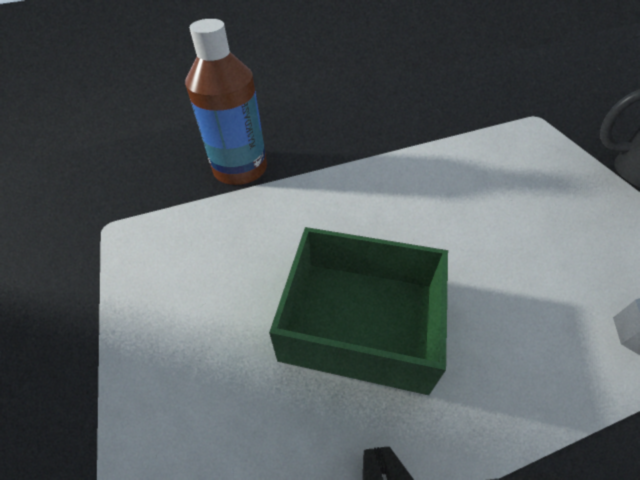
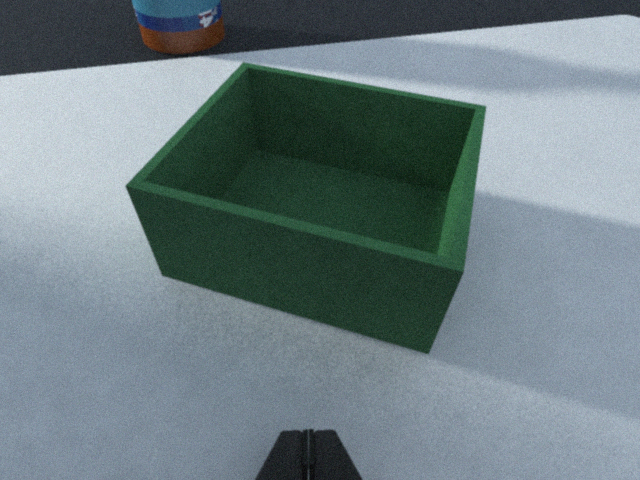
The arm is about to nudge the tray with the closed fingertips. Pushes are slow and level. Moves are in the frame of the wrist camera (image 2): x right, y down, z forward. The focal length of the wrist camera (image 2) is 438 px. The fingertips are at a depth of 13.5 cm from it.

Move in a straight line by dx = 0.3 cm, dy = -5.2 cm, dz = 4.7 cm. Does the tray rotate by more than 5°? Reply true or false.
false

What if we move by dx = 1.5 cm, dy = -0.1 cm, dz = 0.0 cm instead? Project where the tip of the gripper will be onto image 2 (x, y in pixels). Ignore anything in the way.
[356, 433]

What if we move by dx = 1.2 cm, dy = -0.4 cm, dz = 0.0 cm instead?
[348, 425]
